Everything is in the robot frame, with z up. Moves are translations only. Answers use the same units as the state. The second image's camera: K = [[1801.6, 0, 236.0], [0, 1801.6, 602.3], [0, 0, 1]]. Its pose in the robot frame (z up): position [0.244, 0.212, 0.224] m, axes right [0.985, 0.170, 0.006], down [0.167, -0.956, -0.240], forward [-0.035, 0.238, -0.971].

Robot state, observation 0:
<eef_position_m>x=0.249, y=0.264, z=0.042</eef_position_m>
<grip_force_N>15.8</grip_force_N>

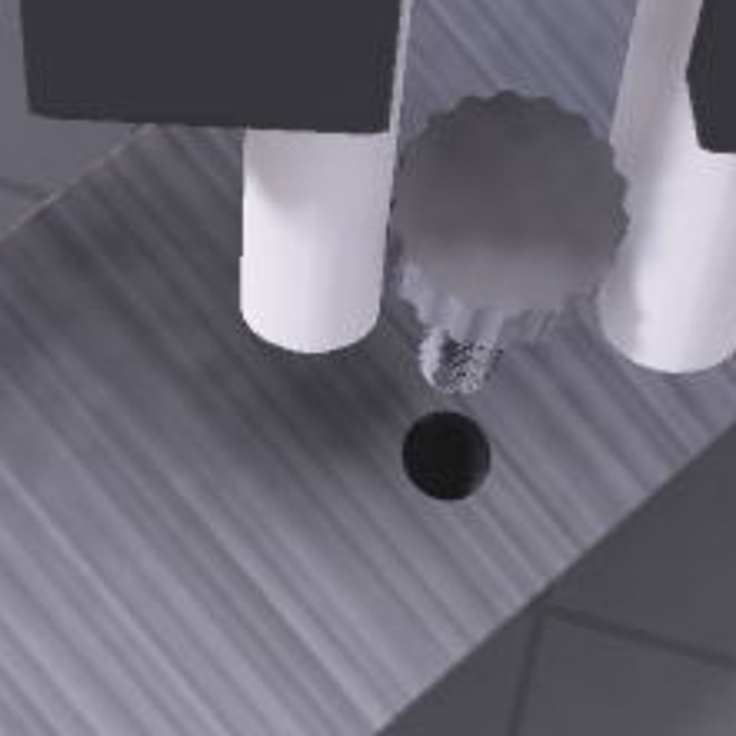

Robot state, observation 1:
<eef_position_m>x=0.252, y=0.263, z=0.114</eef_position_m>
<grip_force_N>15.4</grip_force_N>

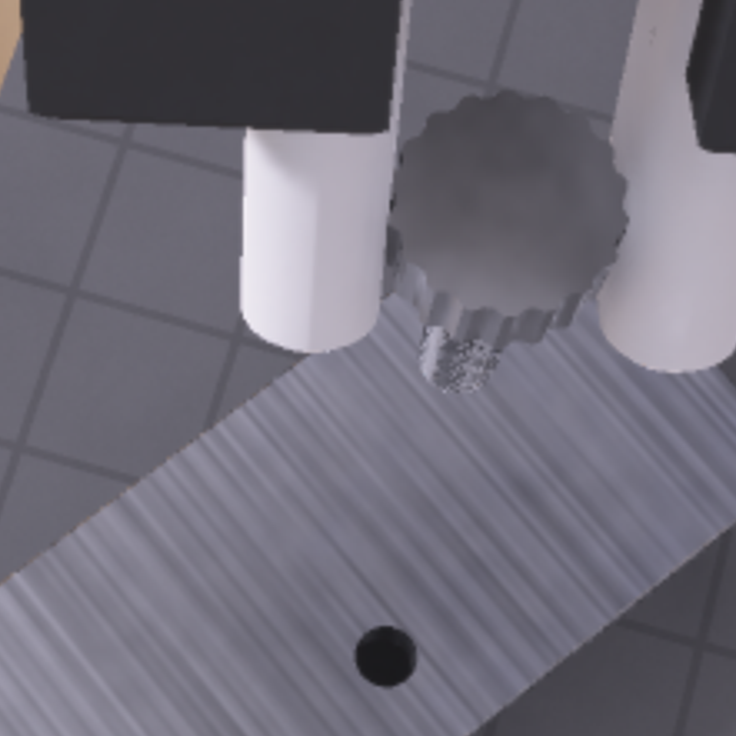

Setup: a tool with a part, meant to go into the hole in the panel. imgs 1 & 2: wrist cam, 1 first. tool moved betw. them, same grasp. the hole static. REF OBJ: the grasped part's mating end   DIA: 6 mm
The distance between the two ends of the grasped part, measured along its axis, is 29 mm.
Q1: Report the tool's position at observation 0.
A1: x=0.249, y=0.264, z=0.042

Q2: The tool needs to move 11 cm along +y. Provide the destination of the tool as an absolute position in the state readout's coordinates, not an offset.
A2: x=0.252, y=0.373, z=0.114

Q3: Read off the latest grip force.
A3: 15.4 N

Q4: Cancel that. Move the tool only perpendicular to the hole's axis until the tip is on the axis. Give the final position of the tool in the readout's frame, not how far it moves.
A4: x=0.255, y=0.258, z=0.114
